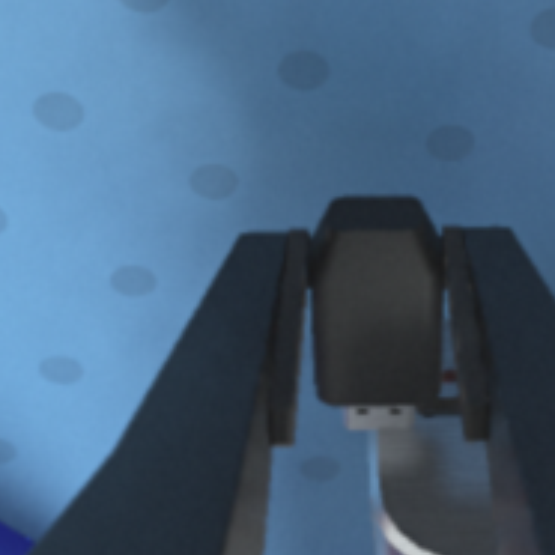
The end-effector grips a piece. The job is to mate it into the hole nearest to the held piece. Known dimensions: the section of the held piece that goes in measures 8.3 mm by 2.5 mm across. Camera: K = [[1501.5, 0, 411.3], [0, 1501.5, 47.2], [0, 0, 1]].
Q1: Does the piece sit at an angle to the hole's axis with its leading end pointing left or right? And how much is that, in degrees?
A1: 2.0° left
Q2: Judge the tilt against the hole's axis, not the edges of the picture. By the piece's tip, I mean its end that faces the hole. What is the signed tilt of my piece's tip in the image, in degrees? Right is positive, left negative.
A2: -2.0°
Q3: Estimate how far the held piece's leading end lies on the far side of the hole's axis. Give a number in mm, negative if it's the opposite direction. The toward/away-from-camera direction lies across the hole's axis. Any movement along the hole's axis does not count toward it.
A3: -2
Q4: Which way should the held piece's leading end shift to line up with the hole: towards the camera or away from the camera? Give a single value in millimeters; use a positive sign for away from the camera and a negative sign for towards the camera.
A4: 2
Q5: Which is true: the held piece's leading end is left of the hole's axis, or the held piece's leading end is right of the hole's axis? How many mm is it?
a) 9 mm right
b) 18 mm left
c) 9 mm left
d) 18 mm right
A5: c
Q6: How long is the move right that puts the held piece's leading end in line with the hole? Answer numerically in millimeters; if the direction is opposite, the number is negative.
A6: 9
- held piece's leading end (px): (379,421)
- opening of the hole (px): (452,406)
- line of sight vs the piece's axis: 38.3°
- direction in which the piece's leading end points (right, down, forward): [0.00, 0.79, 0.61]
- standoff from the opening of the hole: 0 mm
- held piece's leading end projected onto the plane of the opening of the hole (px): (379,423)
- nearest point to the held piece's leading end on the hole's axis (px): (452,404)
